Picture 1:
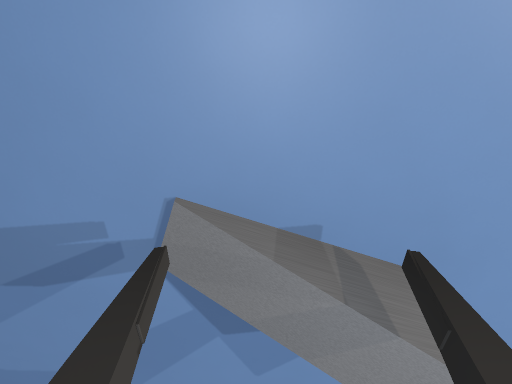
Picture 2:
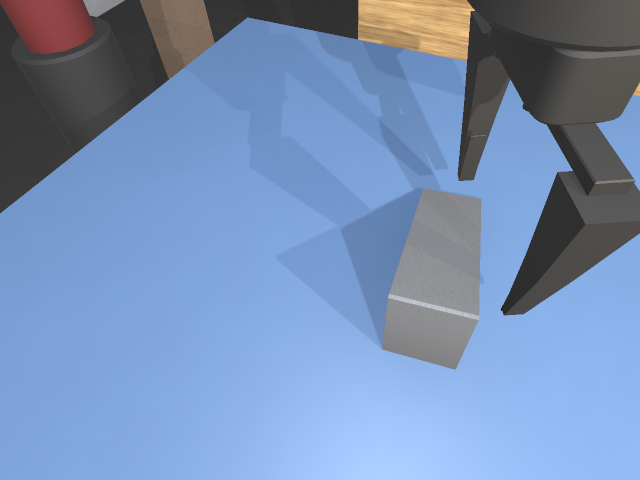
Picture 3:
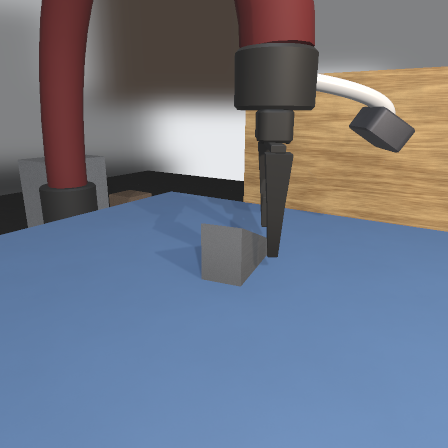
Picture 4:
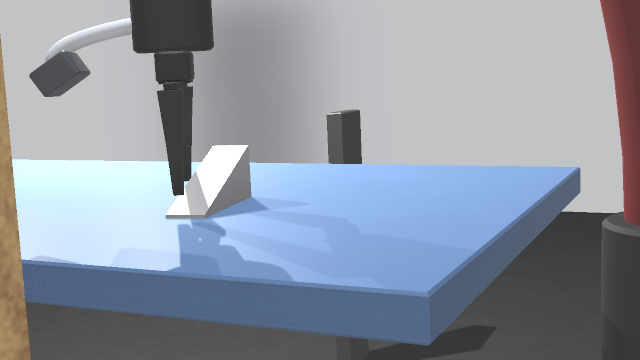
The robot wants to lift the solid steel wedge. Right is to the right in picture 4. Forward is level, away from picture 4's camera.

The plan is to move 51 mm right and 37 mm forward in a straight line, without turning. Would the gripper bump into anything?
Yes.
